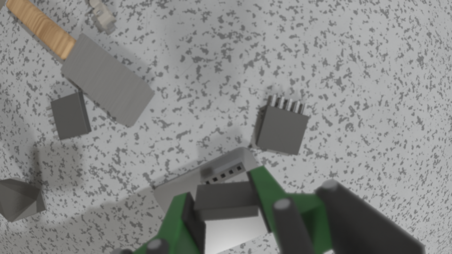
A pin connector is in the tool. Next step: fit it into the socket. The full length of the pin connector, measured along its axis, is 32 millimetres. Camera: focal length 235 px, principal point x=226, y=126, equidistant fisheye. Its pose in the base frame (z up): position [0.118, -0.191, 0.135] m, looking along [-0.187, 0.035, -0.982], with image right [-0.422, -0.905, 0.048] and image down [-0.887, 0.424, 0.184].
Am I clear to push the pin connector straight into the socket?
Not yet. Twist the pin connector 23 deg anticlockwise, as seen from its tail end. Then push it straight in.
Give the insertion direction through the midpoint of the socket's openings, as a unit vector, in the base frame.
[0.00, 0.00, -1.00]
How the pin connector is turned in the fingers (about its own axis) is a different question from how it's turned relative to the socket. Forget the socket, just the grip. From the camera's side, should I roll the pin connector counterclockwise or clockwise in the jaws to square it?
counterclockwise
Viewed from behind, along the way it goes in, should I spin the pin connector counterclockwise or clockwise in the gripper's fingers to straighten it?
counterclockwise
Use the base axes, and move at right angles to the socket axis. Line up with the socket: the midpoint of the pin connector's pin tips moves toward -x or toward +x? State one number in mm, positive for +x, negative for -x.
-0.2
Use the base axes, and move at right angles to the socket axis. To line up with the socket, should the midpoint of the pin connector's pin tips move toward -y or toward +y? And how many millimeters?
0.0 mm
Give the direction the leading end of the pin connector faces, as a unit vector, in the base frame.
[0.00, 0.00, -1.00]
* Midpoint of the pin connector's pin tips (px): x=223, y=182
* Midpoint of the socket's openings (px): x=223, y=176
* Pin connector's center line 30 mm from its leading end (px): x=226, y=211
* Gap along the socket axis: 9.2 mm
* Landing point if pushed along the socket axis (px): x=222, y=175
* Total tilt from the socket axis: 0 deg
